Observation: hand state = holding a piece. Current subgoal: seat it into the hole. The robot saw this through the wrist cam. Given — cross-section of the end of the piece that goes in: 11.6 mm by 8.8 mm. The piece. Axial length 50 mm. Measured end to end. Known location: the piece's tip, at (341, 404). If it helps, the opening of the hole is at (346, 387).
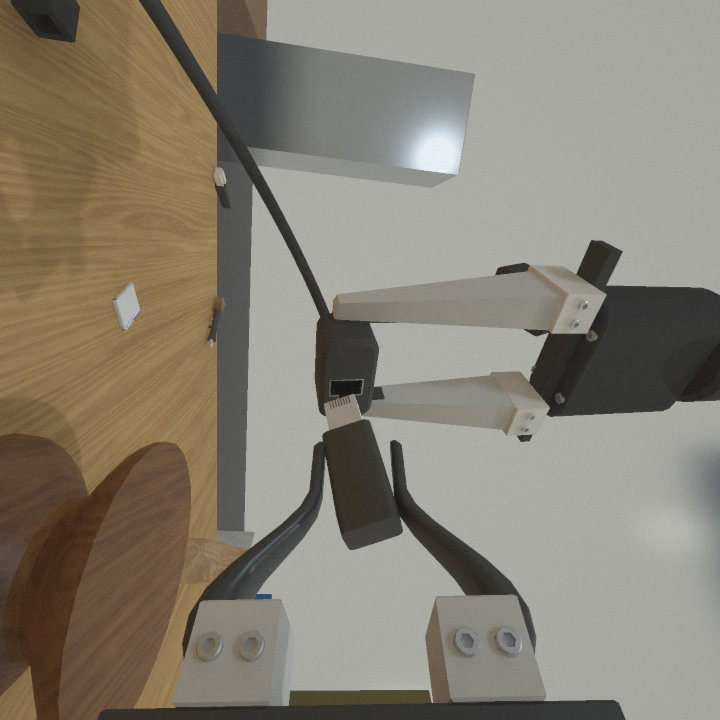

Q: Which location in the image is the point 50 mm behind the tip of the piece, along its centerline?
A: (372, 532)

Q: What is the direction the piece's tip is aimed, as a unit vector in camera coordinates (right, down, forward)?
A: [-0.21, -0.61, 0.76]

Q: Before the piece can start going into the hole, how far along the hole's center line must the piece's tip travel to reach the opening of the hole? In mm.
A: 5.8 mm

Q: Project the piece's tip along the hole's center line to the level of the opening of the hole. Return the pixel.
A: (339, 393)

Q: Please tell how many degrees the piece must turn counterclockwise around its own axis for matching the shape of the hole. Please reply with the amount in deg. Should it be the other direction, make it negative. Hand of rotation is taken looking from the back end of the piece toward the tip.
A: -20

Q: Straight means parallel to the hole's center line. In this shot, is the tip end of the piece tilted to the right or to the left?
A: It's tilted to the left.

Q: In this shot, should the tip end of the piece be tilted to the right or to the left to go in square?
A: It should be tilted to the right.

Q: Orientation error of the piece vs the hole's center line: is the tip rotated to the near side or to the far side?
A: near side

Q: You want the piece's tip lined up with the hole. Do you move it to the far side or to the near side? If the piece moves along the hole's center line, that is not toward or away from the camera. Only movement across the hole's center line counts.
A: near side

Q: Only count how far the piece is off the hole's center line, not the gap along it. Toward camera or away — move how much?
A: 2.3 mm toward the camera.
